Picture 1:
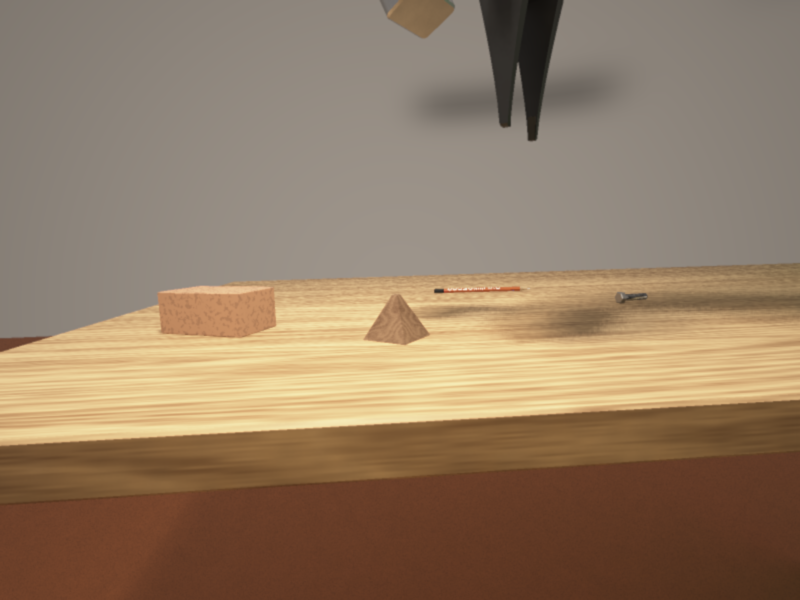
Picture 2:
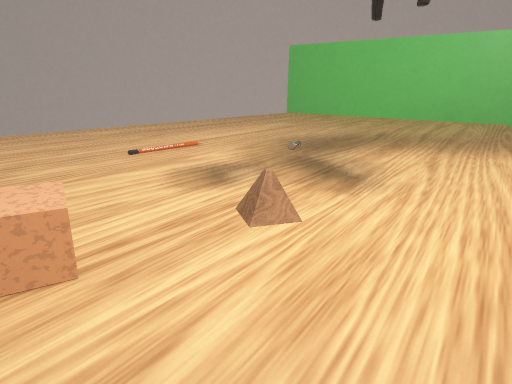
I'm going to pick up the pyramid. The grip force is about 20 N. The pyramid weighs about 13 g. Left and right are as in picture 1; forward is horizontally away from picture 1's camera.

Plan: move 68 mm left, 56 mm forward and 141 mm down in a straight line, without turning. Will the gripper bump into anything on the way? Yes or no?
Yes
